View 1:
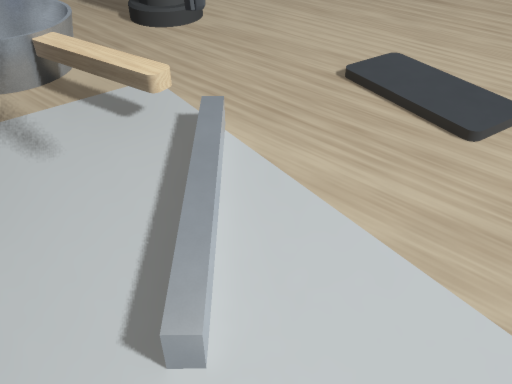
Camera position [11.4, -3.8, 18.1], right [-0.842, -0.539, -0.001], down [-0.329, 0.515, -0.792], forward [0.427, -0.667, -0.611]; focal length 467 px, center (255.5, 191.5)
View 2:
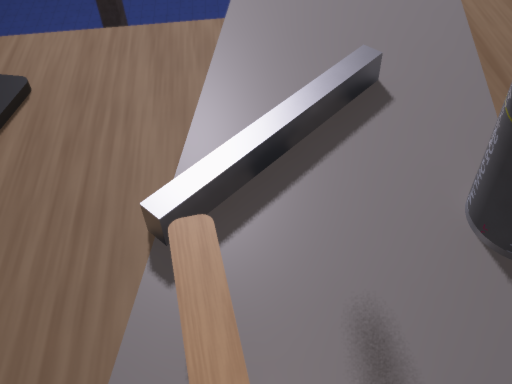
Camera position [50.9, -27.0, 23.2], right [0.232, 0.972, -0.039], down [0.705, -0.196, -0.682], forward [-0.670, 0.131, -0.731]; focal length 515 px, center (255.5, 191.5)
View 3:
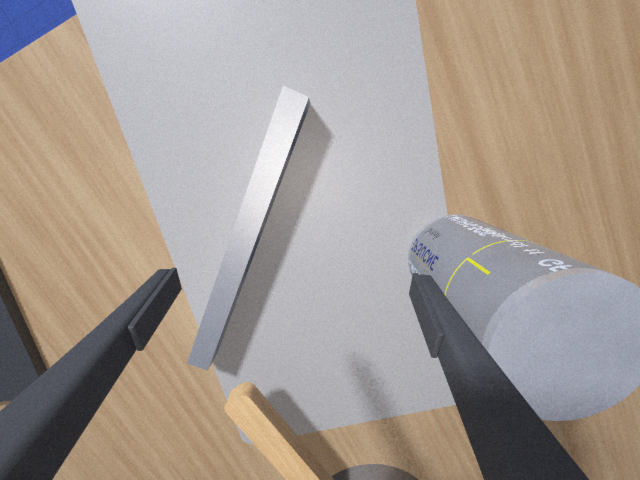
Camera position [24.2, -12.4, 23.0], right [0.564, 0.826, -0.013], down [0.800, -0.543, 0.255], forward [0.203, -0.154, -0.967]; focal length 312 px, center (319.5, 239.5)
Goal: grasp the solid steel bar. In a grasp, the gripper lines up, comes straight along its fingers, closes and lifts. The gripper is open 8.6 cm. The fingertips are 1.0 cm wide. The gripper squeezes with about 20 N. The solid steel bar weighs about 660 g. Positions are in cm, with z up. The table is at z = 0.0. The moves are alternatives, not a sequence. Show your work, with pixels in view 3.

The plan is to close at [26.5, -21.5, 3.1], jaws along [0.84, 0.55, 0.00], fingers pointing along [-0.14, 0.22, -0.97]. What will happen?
Open fingertips: [170, 241] and [291, 287]
Their height above the table: 3.1 cm
Way in: clear.
Between the pads: nothing. They close 0.6 cm short of it.
Answer: The fingers miss it, and close on air.

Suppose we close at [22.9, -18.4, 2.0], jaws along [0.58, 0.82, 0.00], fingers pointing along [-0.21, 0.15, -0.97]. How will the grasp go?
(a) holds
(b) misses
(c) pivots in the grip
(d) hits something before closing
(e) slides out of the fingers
Open fingertips: [175, 193] and [303, 195]
Their height above the table: 2.0 cm
Way in: clear.
The fingers overlap it by 0.5 cm from their tips.
Width at the pads: 2.1 cm
Once gripped, the pads press on it about 20° from head-on.
Weight: about 660 g
Center of mass: [245, 241]
That's more twist than the pads can resist.
Answer: c

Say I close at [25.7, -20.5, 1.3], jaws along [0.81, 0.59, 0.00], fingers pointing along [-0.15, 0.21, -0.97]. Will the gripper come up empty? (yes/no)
Open fingertips: [184, 221] and [299, 260]
Their height above the table: 1.3 cm
Way in: clear.
The fingers overlap it by 1.2 cm from their tips.
Width at the pads: 1.7 cm
Once gripped, the pads press on it head-on.
Weight: about 660 g
Center of mass: [245, 241]
The pads can hold that.
Answer: no
